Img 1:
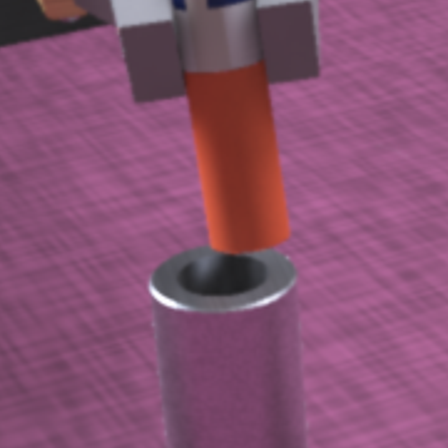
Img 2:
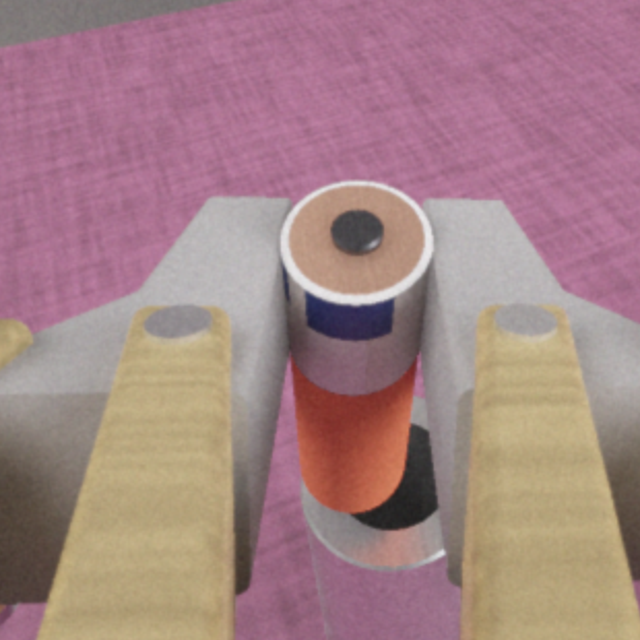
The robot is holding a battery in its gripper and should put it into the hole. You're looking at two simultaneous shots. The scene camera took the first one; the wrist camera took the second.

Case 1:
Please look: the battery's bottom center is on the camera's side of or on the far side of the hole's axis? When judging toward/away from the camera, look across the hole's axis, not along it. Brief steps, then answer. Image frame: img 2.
Img 2: bottom at (352, 459), hole at (393, 472)
Img 1: bottom at (251, 241), hole at (223, 275)
Let g be the gap along the axis, d the offset away from img 2's camera, and s the offset to the right in img 2
s ≈ -5.5 mm
In img 2 it looks 2.2 mm out along the axis: 0.51 g + 0.86 d + 0.04 s = 2.2
In img 1 it looks 5.6 mm out along the axis: 0.89 g - 0.45 d - 0.03 s = 5.6
Solving: g = 5.8 mm, d = -0.6 mm
Answer: camera's side
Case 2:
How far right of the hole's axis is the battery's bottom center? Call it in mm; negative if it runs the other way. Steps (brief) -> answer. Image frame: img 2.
Bottom at (352, 459), hole at (393, 472)
Gap along the axis ≈ 5.7 mm
Pushed straight in, it lands at (355, 482)
Its miss has a component of 39.0 px left
Scale that way ≈ 7.08 px/mm
Offset = 39.0 / 7.08 = 5.5 mm
Answer: -5.5
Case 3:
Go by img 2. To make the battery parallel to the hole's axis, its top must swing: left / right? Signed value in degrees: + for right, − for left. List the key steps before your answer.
Bottom at (352, 459)
50 mm back along its center line: (357, 236)
If it were straight, that would be at (322, 178)
The difference has a component of 31.2 px right
At about 10.32 px/mm, that's 31.2 / 10.32 = 3.0 mm
Its top leans asin(3.0 / 50) = 3° that way, so its bottom points left
Answer: -3
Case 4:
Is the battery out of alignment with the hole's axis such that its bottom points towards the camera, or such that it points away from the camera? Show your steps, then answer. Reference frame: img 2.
Bottom at (352, 459)
50 mm back along its center line: (357, 236)
If it were straight, that would be at (322, 178)
The difference has a component of 54.9 px towards the camera
At about 6.8 px/mm, that's 54.9 / 6.8 = 8.1 mm
Its top leans asin(8.1 / 50) = 9° that way, so its bottom points away from the camera
Answer: away
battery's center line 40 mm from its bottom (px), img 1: (217, 20)
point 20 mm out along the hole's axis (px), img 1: (214, 172)
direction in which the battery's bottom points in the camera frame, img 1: [0.13, 0.93, 0.35]
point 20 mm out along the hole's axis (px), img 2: (388, 385)
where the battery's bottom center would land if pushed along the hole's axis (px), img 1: (253, 270)
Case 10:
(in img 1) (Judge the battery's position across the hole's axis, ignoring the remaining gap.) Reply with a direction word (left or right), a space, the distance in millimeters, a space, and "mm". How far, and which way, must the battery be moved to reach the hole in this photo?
left 5.4 mm
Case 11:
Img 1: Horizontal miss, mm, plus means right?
5.4 mm
